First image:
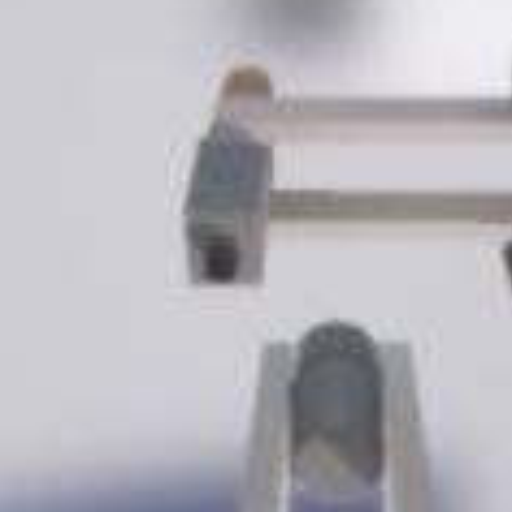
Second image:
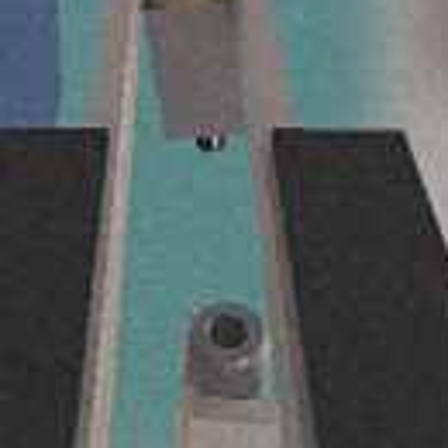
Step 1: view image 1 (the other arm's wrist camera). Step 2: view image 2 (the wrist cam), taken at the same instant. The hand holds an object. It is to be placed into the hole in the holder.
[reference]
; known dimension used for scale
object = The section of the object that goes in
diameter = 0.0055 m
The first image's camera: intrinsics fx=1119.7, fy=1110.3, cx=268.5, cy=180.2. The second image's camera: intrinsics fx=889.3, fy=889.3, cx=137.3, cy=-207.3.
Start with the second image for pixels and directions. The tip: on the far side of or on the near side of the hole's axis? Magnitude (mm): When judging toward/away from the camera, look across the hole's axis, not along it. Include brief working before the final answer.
The second image: tip at (211, 142), hole at (228, 330)
The first image: tip at (220, 270), hole at (336, 355)
Let g be the gap along the axis, d the offset away from the second image's camera, and s the offset to the right in the second image
s ≈ -0.7 mm
In the second image it looks 28.4 mm out along the axis: 0.67 g + 0.74 d = 28.4
In the first image it looks -18.6 mm across the axis (right is positive): -1.0 d - 0.01 s = -18.6
Solving: g = 21.8 mm, d = 18.6 mm
Answer: far side, 18.6 mm
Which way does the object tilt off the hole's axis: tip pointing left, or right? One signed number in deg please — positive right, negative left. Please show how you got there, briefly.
Tip at (211, 142)
20 mm back along its center line: (196, 44)
If it were straight, that would be at (205, 43)
The difference has a component of 9.1 px left
At about 5.87 px/mm, that's 9.1 / 5.87 = 1.6 mm
Its rear end leans asin(1.6 / 20) = 5° that way, so its tip points right
Answer: 5
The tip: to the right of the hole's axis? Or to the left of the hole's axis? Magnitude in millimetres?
left, 0.7 mm
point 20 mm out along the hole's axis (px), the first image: (337, 282)
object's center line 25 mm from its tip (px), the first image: (232, 190)
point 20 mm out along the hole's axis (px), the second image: (221, 231)
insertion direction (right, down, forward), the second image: [0.08, 0.96, 0.28]
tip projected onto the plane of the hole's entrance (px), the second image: (218, 243)
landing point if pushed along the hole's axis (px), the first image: (205, 349)
